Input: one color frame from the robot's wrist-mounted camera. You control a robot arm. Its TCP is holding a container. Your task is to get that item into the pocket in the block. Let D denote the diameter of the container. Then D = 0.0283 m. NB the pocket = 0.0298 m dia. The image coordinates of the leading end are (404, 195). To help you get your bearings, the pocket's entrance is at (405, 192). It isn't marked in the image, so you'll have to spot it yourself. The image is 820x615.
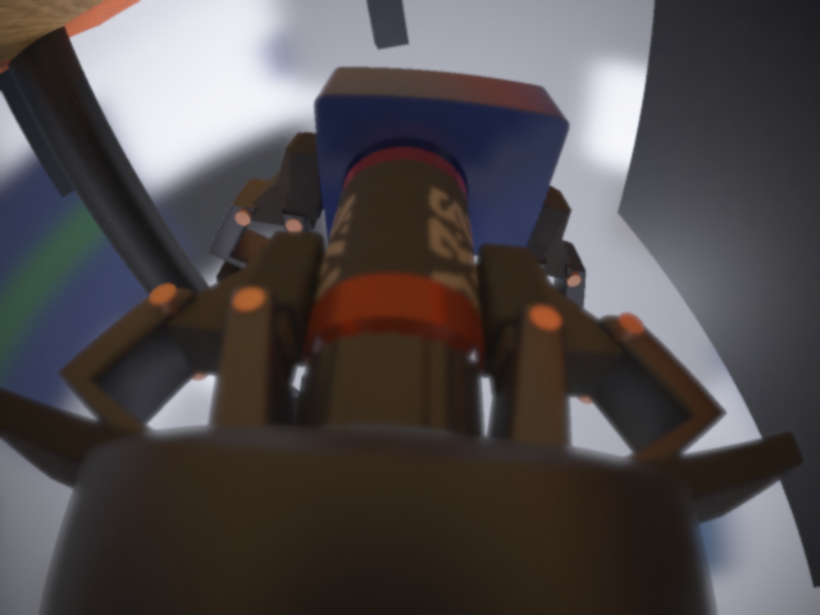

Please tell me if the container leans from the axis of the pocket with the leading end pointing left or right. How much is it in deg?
0 deg
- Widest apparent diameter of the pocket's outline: 127 px
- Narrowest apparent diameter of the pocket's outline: 101 px
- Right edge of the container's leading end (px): (456, 199)
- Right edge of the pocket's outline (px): (467, 197)
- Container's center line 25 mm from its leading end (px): (399, 276)
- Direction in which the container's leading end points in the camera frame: [0.03, -0.80, 0.60]
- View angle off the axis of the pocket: 36 deg
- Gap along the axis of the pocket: 0.0014 m
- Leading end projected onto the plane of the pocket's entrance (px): (404, 192)
